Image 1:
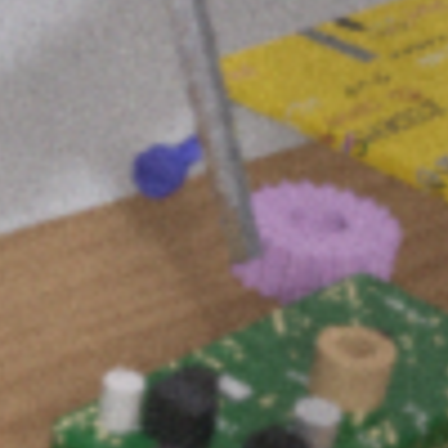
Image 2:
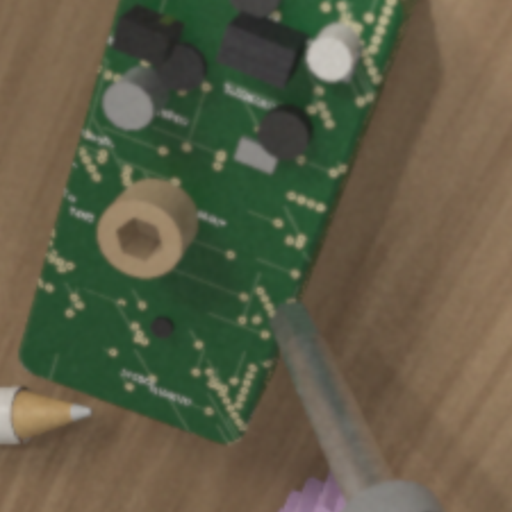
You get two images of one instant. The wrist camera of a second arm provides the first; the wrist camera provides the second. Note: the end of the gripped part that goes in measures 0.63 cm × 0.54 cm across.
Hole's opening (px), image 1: x=356, y=346
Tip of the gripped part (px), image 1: x=246, y=257
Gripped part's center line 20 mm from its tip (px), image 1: x=219, y=143
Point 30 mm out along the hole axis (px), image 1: x=402, y=176
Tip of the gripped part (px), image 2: x=290, y=318
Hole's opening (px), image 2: x=139, y=239
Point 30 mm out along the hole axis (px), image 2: x=60, y=336
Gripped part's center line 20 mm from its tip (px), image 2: x=323, y=389
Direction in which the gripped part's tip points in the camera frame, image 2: [-0.39, -0.45, 0.80]
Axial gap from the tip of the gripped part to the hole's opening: 4.6 mm
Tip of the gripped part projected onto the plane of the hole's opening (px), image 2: x=297, y=304
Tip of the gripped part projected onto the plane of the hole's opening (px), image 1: x=241, y=281
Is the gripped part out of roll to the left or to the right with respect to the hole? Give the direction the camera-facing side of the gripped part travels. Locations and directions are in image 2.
Left
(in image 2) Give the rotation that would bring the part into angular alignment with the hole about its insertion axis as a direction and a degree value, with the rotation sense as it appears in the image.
clockwise 18 deg
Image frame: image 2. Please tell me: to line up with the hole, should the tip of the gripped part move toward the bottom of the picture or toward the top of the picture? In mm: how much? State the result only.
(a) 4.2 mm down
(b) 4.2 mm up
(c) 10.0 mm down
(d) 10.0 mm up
d
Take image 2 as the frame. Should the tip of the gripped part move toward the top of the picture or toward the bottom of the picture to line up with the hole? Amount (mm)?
10.0 mm up
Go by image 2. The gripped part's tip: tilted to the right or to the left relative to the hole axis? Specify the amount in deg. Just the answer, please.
25° left
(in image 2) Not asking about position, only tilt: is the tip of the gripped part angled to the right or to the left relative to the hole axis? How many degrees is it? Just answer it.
25° left
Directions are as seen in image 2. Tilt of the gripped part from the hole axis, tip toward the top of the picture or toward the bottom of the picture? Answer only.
Up
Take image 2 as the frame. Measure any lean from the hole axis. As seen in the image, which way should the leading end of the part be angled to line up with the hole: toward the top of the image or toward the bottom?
bottom
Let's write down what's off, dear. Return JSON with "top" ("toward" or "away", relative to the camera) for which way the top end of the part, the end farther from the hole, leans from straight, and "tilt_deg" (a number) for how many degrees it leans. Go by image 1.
{"top": "away", "tilt_deg": 7}
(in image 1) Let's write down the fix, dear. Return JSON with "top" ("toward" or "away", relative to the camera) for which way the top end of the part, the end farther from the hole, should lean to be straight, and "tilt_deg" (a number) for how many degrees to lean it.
{"top": "toward", "tilt_deg": 7}
